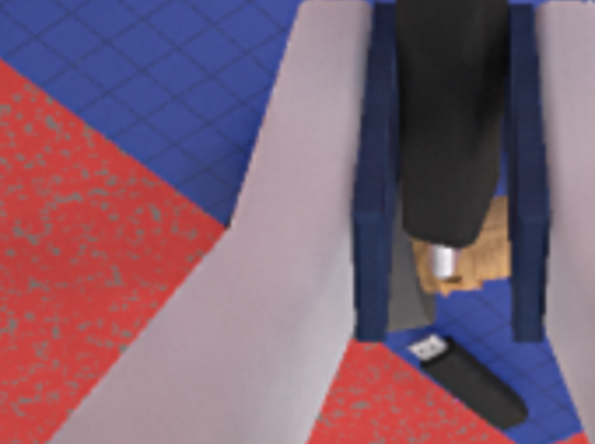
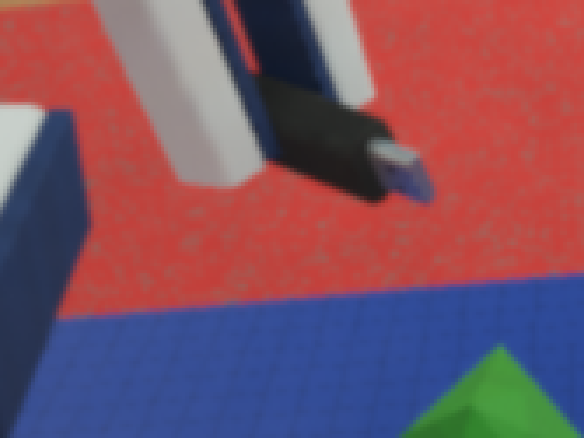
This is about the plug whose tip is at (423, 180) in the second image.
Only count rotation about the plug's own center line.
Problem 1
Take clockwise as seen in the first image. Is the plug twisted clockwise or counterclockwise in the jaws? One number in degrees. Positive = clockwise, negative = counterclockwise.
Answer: +17.1
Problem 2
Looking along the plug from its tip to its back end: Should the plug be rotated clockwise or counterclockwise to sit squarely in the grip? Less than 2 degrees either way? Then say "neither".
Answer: Clockwise
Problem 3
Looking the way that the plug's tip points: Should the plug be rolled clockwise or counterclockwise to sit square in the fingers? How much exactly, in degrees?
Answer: 17.1 degrees counterclockwise
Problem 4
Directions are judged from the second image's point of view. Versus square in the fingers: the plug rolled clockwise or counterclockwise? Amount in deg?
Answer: 17.1 degrees counterclockwise
